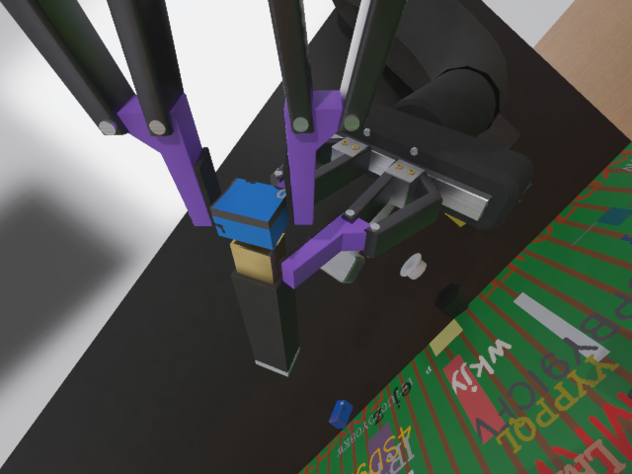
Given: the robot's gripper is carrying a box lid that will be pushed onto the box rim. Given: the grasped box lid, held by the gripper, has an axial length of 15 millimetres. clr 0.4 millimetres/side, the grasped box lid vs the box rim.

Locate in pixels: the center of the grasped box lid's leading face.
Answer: (256, 226)
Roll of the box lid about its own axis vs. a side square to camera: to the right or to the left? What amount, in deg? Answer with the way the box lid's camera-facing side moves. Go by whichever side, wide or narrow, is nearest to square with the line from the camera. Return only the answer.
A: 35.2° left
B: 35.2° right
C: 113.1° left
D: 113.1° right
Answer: A
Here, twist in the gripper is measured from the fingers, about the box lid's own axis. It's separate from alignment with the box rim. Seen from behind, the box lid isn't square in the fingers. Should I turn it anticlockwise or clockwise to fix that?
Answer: anticlockwise
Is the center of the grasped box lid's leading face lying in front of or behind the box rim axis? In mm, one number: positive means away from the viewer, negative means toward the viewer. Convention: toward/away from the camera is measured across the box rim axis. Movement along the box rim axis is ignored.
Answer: -2.6
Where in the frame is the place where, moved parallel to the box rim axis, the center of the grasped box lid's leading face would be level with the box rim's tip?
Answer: (259, 242)
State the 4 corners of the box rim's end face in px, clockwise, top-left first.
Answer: (246, 222), (284, 233), (269, 256), (229, 244)
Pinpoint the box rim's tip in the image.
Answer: (257, 238)
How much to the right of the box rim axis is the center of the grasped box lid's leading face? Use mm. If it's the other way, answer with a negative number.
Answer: 0.4
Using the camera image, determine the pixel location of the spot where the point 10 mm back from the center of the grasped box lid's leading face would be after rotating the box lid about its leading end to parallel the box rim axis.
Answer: (253, 208)
